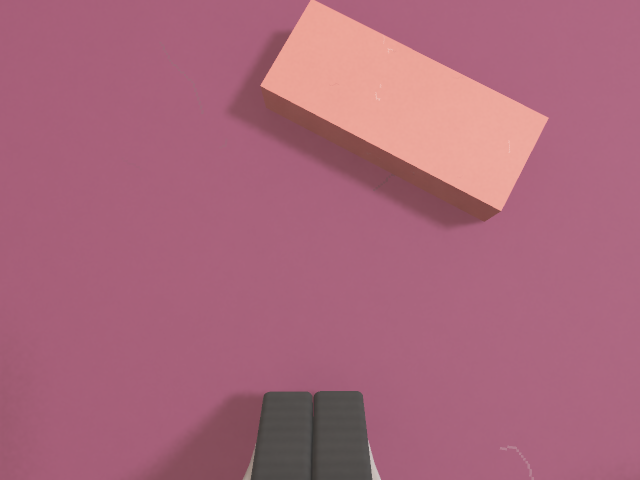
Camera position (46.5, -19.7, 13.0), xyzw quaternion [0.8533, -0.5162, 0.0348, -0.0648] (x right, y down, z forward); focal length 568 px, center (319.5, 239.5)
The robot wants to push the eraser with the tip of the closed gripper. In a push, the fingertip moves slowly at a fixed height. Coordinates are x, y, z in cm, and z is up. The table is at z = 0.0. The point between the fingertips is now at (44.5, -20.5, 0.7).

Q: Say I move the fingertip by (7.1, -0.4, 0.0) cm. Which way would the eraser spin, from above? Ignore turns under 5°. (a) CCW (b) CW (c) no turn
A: a
